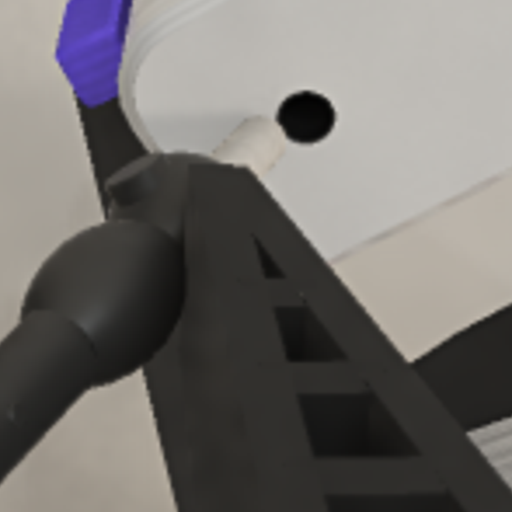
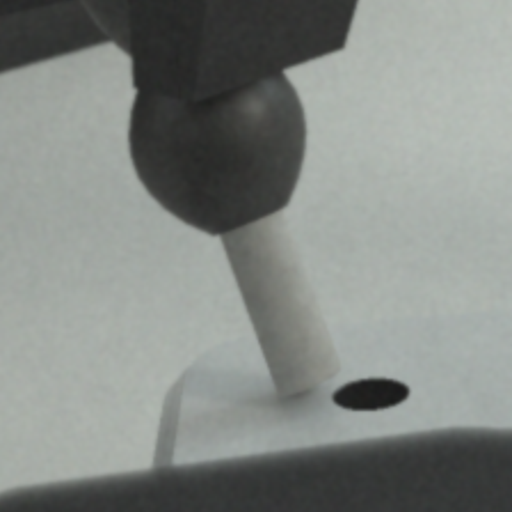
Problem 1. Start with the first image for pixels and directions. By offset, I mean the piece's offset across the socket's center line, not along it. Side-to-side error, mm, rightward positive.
-3 mm
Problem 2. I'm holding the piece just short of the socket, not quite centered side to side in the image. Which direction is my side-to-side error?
Leftward.
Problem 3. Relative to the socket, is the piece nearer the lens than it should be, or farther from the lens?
Farther
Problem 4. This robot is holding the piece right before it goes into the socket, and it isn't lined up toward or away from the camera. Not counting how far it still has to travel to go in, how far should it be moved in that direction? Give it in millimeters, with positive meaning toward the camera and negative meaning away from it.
+1 mm
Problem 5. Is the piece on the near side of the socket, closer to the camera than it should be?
No
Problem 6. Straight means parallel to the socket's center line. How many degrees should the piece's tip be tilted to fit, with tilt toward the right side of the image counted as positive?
-21°
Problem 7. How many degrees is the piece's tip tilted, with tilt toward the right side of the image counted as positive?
21°
